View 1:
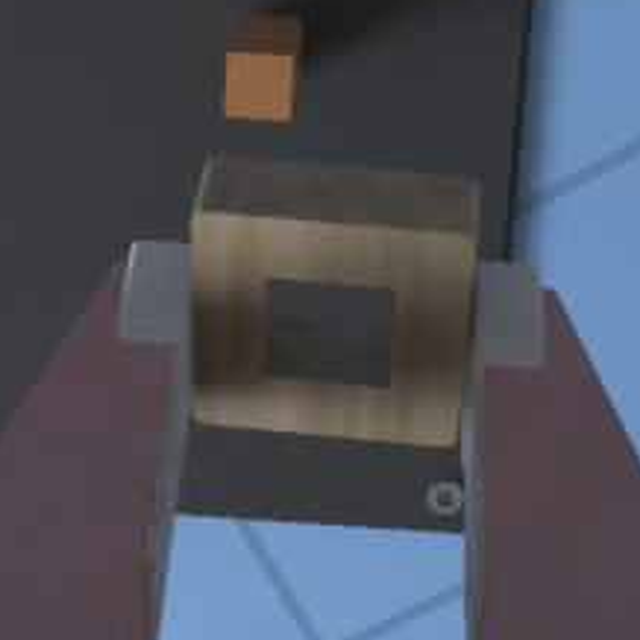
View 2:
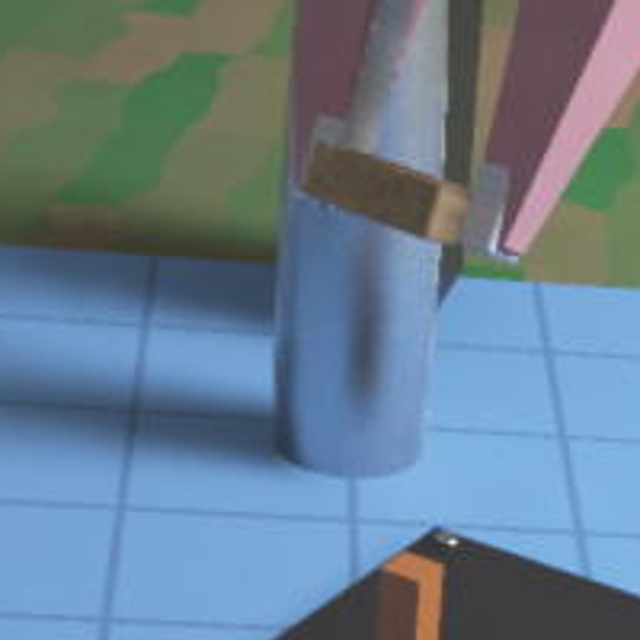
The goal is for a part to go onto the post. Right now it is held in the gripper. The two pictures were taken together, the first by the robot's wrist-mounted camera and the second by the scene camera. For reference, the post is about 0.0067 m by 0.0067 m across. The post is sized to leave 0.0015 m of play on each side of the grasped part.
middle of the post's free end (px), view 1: [258, 86]
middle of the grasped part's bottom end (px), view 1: [337, 272]
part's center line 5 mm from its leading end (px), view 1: [331, 312]
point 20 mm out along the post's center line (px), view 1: [246, 127]
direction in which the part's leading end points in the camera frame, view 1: [0.12, -0.60, 0.79]
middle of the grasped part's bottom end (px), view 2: [395, 224]
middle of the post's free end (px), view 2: [412, 566]
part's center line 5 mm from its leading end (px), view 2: [406, 189]
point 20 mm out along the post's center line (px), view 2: [420, 442]
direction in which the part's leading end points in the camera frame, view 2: [-0.32, 0.92, 0.24]
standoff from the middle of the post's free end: 48.7 mm
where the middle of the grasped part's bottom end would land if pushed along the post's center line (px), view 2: [376, 536]
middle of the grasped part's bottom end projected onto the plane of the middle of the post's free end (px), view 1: [345, 139]

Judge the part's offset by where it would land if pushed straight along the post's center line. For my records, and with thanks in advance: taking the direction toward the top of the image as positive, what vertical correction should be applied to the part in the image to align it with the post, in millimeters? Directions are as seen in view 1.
+5.4 mm

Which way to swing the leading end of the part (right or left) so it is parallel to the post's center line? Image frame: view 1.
left

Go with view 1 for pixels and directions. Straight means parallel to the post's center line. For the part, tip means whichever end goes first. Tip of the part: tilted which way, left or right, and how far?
4° to the right

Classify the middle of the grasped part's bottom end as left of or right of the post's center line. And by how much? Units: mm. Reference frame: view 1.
8.9 mm right

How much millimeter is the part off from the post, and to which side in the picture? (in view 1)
8.9 mm to the right

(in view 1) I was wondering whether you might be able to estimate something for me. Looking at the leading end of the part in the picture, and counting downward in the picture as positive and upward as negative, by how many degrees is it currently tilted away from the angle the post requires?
-21°

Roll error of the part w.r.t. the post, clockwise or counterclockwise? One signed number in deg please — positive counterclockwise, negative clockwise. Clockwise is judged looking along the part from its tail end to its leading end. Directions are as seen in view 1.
0

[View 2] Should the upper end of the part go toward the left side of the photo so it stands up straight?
Yes

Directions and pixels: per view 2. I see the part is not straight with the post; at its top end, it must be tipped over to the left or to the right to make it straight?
It must be tipped to the left.
